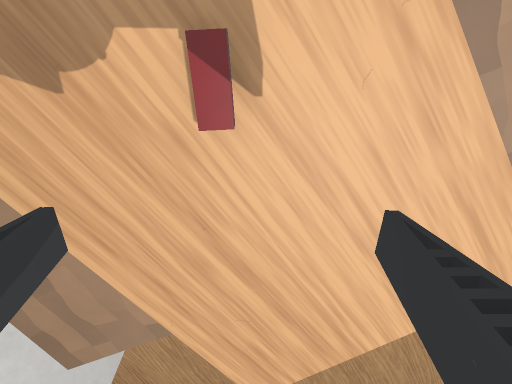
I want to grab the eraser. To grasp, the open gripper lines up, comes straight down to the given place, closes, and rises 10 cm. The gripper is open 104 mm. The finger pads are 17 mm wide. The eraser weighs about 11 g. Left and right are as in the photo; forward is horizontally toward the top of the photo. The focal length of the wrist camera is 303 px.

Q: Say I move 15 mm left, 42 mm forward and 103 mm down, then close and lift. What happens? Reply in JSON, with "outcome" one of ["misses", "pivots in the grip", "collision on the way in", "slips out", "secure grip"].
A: {"outcome": "secure grip"}

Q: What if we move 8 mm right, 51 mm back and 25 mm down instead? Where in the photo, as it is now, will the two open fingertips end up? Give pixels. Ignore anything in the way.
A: (139, 288) and (356, 289)

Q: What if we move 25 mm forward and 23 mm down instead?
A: (77, 134) and (368, 137)

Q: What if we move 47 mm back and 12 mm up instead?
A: (81, 356) and (367, 357)
